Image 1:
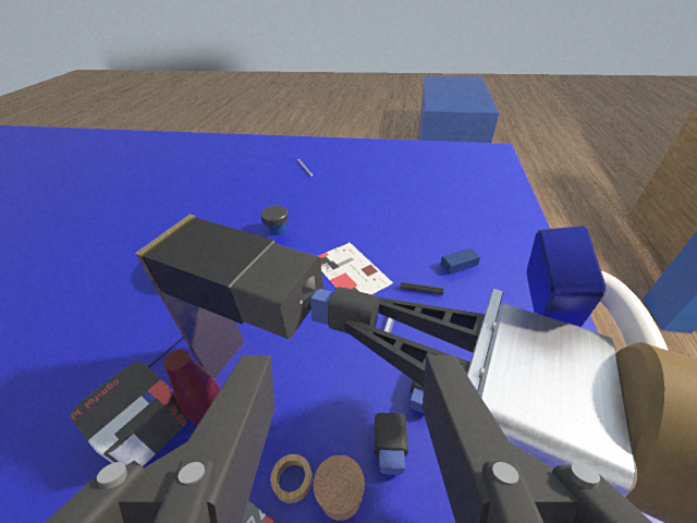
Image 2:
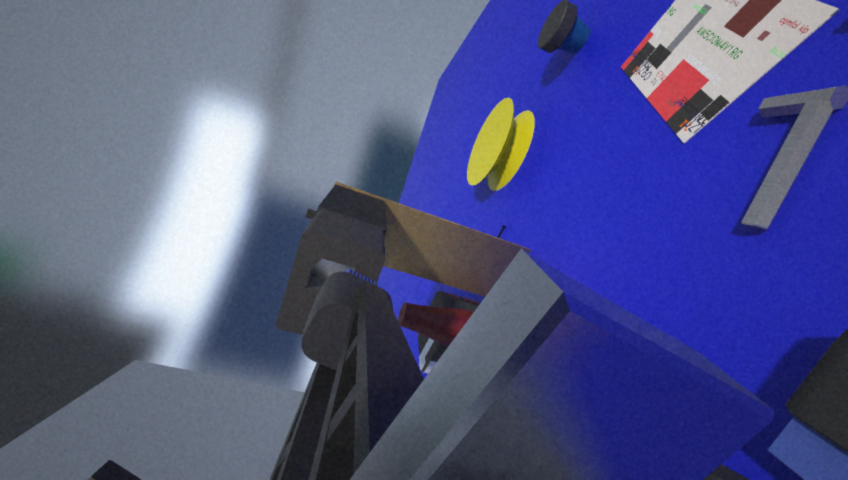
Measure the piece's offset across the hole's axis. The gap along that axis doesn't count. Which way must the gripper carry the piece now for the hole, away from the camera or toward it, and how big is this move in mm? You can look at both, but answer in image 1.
Toward the camera, 6.8 mm.

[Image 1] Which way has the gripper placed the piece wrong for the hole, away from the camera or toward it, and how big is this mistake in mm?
Away from the camera, 6.8 mm.

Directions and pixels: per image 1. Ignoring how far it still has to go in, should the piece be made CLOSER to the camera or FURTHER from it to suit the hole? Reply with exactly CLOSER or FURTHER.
CLOSER

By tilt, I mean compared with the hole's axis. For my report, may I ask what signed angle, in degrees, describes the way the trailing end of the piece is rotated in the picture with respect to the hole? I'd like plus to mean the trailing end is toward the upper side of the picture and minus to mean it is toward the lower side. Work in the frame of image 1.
+4°

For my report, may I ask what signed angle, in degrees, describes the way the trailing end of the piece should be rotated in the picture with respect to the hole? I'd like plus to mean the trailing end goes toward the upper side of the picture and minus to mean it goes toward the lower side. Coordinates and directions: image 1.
-4°

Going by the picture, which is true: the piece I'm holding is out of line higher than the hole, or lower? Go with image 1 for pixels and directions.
lower

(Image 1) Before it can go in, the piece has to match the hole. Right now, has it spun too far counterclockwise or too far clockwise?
clockwise

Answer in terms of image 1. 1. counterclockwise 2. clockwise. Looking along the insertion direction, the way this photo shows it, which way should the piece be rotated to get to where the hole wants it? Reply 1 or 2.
1

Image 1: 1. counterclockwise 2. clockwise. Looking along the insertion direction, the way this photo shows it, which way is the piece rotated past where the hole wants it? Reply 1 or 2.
2

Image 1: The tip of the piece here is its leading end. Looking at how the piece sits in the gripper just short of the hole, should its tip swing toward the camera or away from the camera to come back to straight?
Its tip should swing 3° away from the camera.
